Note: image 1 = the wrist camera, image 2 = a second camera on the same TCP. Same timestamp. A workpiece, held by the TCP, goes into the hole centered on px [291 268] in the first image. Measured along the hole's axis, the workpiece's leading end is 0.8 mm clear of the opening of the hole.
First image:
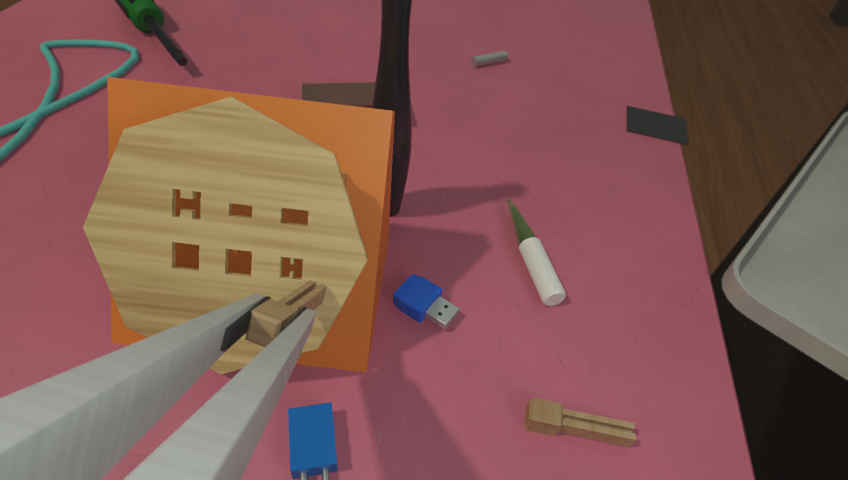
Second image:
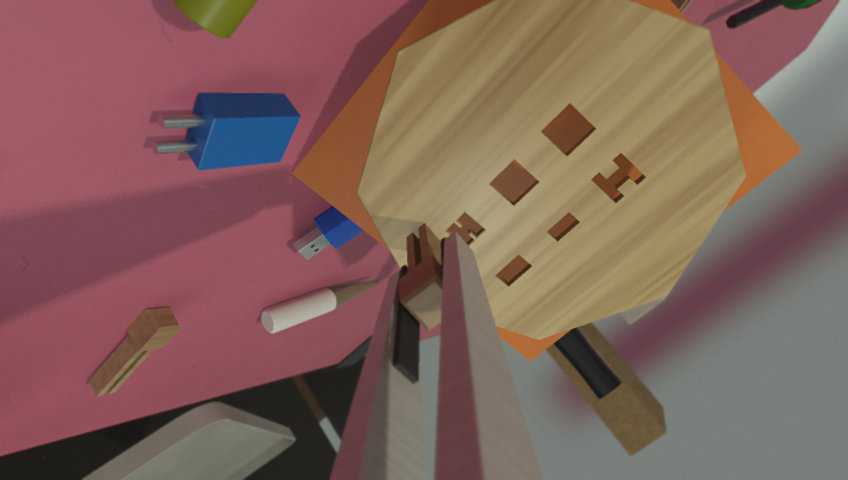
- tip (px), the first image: (316, 291)
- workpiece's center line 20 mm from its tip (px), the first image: (294, 307)
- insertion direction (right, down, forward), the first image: [0.01, -0.21, 0.98]
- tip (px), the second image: (423, 238)
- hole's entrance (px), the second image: (465, 230)
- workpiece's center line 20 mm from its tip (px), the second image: (426, 264)
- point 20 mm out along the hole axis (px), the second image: (465, 263)
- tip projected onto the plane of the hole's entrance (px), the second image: (423, 237)
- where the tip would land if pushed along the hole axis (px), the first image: (316, 291)
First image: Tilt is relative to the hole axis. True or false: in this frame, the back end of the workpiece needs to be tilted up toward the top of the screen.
False
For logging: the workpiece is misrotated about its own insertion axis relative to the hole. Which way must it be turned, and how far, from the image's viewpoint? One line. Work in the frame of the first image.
counterclockwise 10.2 degrees
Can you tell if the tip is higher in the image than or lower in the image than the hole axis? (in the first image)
lower
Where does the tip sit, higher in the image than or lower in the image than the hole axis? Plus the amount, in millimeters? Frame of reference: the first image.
lower, 8.7 mm
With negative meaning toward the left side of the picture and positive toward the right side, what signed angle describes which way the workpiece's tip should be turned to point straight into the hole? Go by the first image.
-9.2°
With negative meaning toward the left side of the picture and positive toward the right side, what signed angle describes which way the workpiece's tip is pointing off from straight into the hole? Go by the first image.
+9.2°
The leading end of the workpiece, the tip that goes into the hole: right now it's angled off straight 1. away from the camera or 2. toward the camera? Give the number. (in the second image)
1
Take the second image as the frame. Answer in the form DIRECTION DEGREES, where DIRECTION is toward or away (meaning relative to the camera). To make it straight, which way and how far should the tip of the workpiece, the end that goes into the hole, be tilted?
toward 7.0
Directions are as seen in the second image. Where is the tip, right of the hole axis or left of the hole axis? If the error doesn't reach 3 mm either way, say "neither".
left
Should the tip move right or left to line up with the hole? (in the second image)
right
